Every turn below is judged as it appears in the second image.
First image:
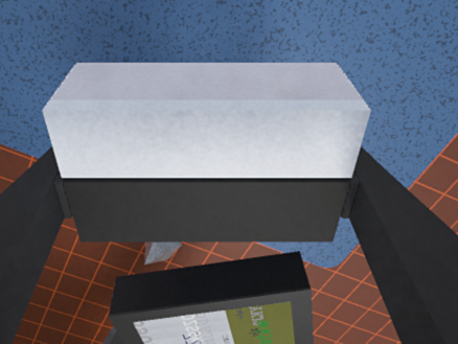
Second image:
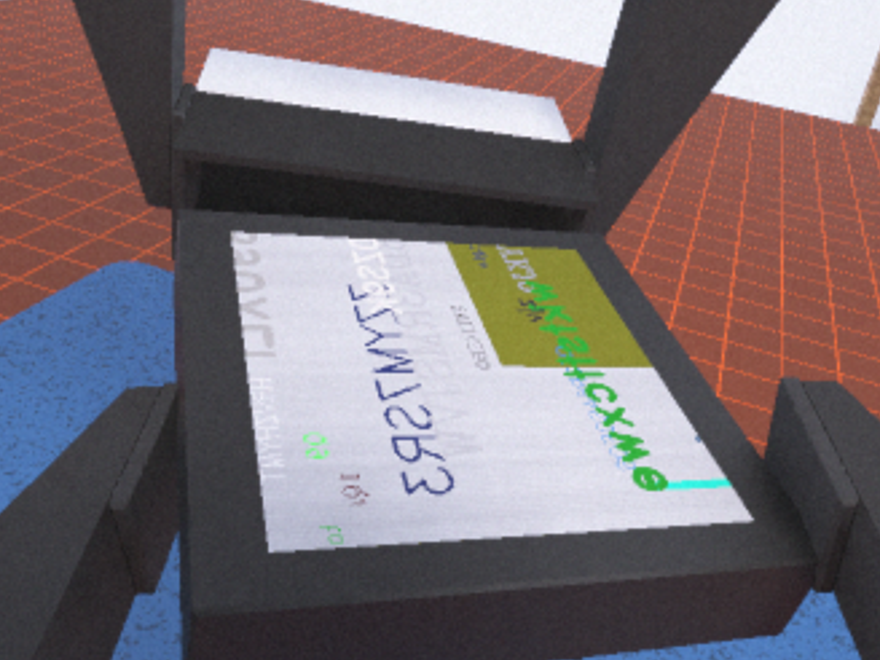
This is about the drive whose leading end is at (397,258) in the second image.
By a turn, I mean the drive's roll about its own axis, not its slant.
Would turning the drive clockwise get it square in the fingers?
No
